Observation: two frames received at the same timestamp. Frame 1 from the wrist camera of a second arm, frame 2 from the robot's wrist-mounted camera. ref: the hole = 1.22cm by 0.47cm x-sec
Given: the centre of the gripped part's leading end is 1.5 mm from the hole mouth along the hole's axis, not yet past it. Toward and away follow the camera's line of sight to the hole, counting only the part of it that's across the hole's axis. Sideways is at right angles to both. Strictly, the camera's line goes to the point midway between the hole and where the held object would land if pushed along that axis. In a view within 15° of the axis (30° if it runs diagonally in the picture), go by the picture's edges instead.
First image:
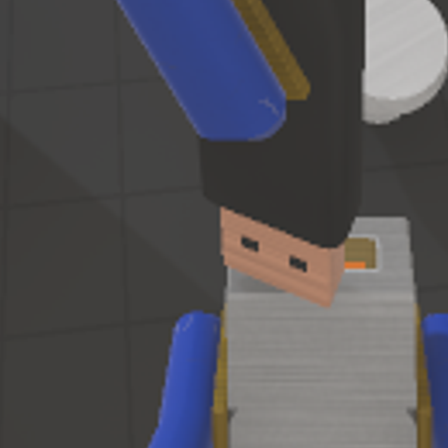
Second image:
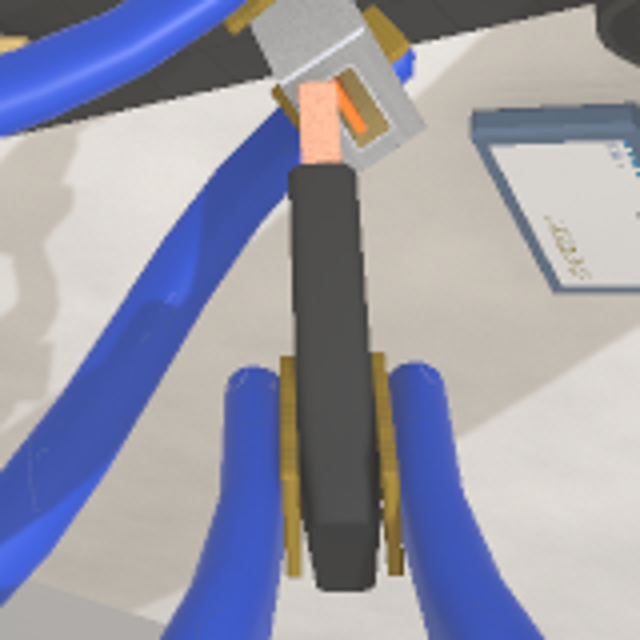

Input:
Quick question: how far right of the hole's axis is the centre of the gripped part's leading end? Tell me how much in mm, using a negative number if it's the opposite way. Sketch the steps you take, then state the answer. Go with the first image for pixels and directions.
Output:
Tip at (283,268), hole at (320,253)
Gap along the axis ≈ 1.5 mm
Pushed straight in, it lands at (283,281)
Its miss has a component of 36.7 px left
Scale that way ≈ 9.41 px/mm
Offset = 36.7 / 9.41 = 3.9 mm
=> -3.9
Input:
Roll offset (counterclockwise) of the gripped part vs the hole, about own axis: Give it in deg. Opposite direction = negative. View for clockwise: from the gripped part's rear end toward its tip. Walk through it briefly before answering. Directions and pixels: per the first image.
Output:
Across its tip, its midline runs from (231,246) to (337,290)
Matched to the hole, that would run from (226,267) to (340,268)
So it's rolled about 23° clockwise
=> -23
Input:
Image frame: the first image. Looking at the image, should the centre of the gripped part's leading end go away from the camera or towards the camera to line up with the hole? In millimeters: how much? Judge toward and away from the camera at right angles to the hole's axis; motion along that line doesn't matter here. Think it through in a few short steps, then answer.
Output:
The first image: tip at (283,268), hole at (320,253)
The second image: tip at (319,115), hole at (355,108)
Let g be the gap along the axis, d the offset away from the first image's camera, and s the offset to the right in the first image
s ≈ -3.9 mm
In the first image it looks -1.3 mm out along the axis: 0.79 g + 0.62 d + 0.01 s = -1.3
In the second image it looks -4.3 mm across the axis (right is positive): 1.0 d + 0.08 s = -4.3
Solving: g = 1.5 mm, d = -4.0 mm
=> 4.0 mm away
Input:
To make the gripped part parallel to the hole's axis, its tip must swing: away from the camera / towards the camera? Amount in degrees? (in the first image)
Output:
20 deg towards
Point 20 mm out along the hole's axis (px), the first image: (317,81)
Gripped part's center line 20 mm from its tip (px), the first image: (279,142)
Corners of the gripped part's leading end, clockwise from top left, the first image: (240,227), (344,270), (329,310), (222,265)
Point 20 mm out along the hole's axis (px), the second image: (423,234)
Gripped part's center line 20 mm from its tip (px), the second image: (328,272)
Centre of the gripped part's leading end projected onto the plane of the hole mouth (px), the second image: (314,106)
